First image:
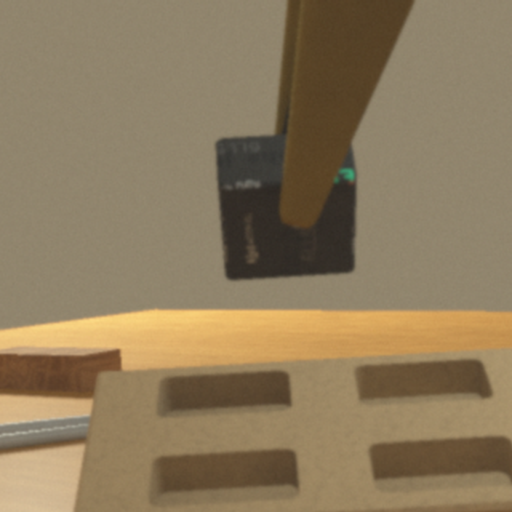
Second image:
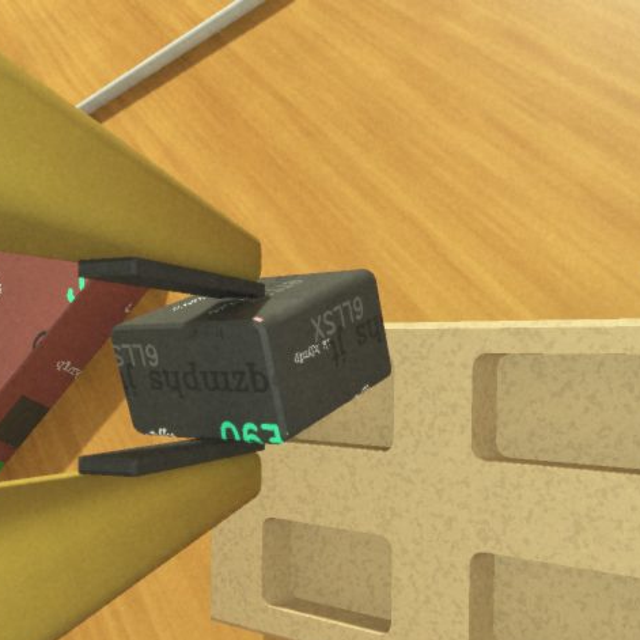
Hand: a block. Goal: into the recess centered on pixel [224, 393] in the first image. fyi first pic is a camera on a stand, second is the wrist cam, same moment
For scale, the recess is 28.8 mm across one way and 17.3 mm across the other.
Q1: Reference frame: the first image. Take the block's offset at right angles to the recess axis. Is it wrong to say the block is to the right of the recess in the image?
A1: No

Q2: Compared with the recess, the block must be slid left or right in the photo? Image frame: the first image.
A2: Left

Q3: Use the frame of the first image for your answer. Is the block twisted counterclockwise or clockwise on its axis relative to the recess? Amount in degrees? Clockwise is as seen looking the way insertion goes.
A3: Counterclockwise, 1°

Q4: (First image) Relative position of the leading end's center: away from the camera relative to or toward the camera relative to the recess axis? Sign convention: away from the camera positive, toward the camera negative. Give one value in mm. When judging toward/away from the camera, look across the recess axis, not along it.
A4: +12.2

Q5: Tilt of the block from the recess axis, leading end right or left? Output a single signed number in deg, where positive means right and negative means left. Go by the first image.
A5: 0

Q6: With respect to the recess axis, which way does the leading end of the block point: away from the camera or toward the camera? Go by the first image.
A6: Away

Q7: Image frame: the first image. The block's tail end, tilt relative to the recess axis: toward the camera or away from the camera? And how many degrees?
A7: Toward, 18°
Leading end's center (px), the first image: (288, 253)
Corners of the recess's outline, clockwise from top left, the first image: (159, 377), (288, 369), (292, 410), (155, 418)
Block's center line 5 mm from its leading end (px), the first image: (287, 235)
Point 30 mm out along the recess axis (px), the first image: (214, 267)
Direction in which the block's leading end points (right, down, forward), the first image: [0.01, 0.66, 0.75]
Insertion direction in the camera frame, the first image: [0.04, 0.86, 0.51]
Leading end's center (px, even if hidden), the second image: (306, 326)
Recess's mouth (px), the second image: (325, 399)
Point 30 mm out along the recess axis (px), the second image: (212, 405)
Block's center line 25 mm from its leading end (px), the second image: (195, 381)
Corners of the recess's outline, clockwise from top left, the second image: (264, 351), (394, 352), (393, 453), (263, 441)
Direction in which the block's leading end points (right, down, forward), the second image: [0.64, -0.31, 0.70]
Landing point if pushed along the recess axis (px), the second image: (400, 330)
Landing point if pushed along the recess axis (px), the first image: (293, 361)

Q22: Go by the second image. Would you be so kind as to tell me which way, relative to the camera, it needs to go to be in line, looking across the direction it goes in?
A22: Away from the camera

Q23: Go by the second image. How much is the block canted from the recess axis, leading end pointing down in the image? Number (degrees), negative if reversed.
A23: -18

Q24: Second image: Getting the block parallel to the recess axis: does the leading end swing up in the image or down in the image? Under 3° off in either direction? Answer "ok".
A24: Down
